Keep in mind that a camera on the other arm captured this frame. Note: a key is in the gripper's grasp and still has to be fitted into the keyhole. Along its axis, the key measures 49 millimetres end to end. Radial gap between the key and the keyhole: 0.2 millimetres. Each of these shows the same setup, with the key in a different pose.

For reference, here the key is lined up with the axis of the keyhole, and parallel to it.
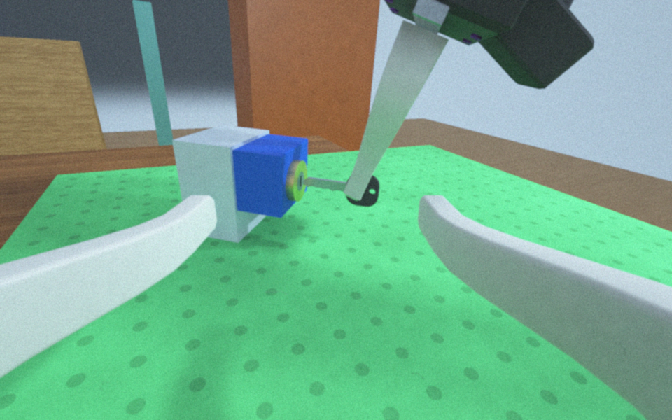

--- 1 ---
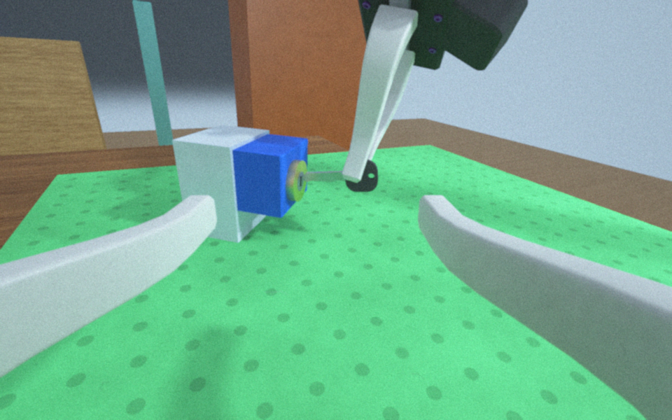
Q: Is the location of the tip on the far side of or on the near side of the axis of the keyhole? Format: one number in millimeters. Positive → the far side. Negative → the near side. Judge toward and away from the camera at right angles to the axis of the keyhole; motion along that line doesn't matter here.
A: 2

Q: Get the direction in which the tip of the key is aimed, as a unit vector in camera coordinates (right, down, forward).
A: [-0.98, 0.01, 0.20]

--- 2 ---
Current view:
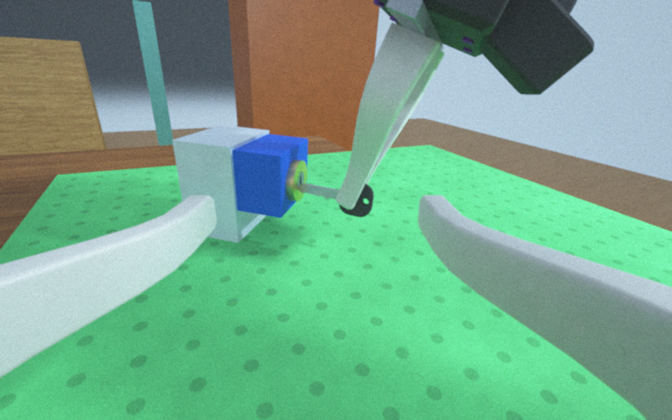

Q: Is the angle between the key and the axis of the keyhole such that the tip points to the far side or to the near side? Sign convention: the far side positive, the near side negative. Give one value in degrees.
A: 7

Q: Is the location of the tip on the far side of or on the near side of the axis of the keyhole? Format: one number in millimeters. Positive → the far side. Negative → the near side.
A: -3

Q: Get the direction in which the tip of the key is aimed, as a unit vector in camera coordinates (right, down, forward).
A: [-0.93, -0.20, 0.30]
